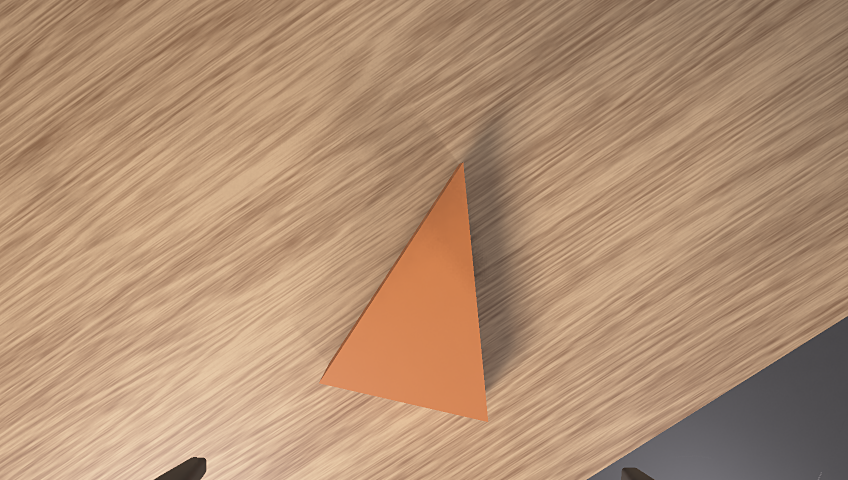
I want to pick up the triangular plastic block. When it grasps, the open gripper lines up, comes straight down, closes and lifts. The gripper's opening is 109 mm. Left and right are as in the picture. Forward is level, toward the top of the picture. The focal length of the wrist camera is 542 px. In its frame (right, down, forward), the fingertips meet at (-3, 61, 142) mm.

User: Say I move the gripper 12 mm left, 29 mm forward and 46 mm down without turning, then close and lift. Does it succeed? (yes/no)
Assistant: yes
